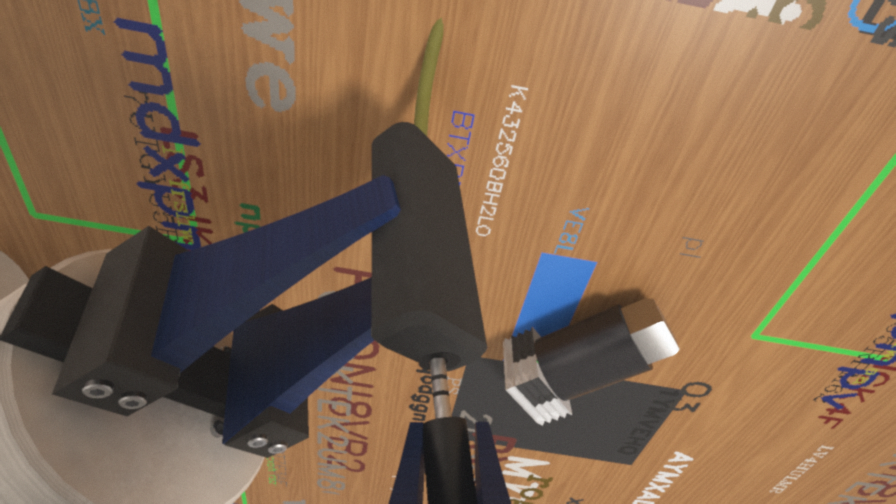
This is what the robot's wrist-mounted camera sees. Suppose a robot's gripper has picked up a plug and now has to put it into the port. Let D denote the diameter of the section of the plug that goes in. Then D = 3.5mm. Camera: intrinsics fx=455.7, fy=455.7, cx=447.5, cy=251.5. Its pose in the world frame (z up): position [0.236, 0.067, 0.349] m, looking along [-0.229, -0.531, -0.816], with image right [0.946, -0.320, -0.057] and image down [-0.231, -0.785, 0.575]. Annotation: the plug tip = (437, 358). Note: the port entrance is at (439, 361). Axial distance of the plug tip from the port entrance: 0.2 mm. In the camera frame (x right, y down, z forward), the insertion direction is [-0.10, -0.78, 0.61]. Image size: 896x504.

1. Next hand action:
Swing the plug's rear end 3.1 degrees towards the camera, pivoting on its tip. Shift the plug 2.1 mm away from the camera. Then guide it straight in.

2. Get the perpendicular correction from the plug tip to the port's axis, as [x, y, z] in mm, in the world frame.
[-0.2, -2.1, -0.7]

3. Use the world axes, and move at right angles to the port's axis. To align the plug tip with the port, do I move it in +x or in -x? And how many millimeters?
-x, 0.2 mm

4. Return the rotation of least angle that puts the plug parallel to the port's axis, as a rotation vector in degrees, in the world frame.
[-3, 0, 0]

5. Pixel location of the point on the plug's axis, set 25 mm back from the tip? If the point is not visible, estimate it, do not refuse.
(450, 482)

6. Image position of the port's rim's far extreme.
(439, 365)

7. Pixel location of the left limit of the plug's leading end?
(431, 359)

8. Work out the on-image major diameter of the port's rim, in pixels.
17 px

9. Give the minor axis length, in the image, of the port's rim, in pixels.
7 px

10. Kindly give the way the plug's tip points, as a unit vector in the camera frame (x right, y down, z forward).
[-0.11, -0.81, 0.57]

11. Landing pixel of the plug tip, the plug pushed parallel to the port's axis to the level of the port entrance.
(437, 357)
